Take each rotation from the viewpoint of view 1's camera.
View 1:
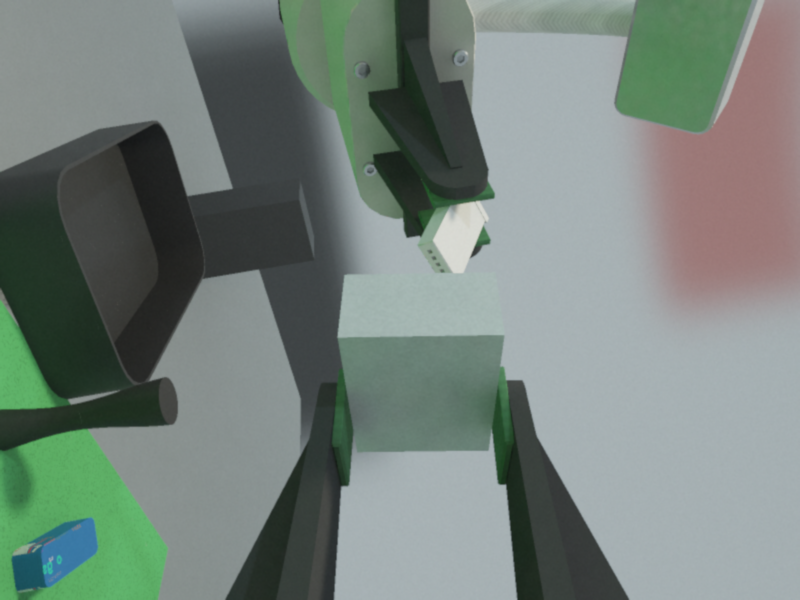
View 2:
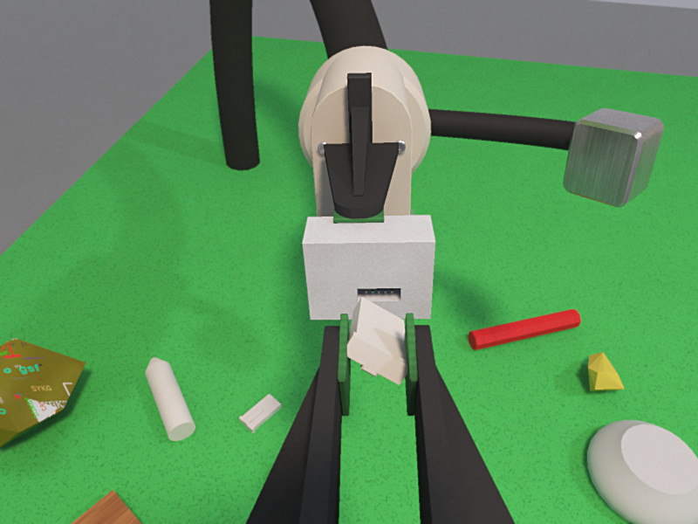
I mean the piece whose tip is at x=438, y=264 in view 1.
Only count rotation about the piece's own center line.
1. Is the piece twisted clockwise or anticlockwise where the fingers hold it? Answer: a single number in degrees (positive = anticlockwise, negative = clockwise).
31

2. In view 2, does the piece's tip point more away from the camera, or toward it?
away

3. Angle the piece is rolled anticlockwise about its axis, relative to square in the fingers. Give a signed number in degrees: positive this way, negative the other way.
31
